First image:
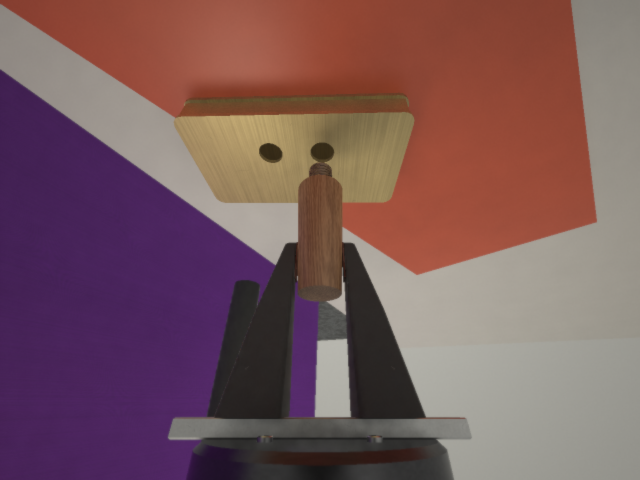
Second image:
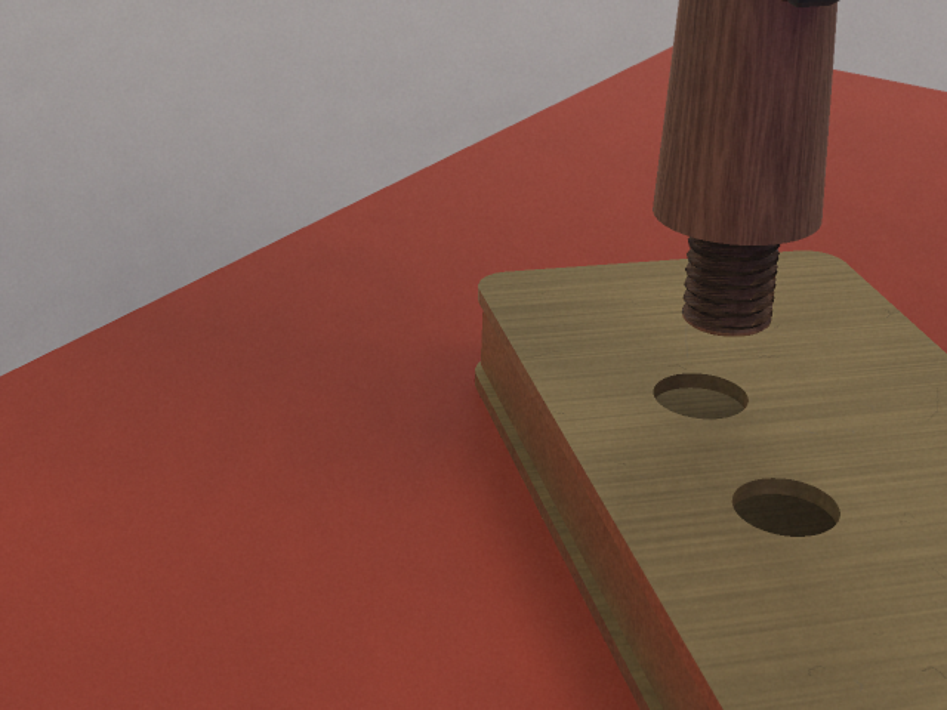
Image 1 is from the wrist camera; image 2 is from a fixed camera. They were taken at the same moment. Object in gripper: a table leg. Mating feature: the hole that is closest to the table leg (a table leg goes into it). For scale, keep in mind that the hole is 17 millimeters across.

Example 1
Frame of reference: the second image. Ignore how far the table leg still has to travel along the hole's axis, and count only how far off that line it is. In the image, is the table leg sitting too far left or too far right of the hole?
Right
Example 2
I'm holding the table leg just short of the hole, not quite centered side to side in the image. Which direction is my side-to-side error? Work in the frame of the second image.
Rightward.
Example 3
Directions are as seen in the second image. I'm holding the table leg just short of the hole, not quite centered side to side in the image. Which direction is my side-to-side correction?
Leftward.
